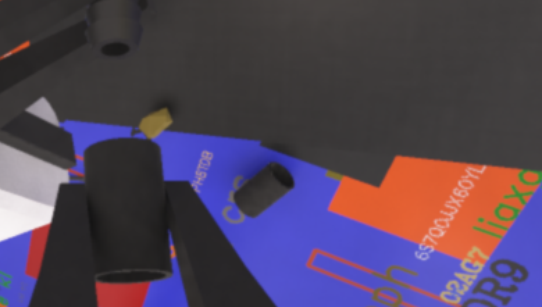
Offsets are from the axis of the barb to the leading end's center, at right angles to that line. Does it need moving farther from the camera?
Yes.
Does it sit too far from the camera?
No.
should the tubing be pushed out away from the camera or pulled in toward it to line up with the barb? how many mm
pushed out away from the camera, 2.2 mm
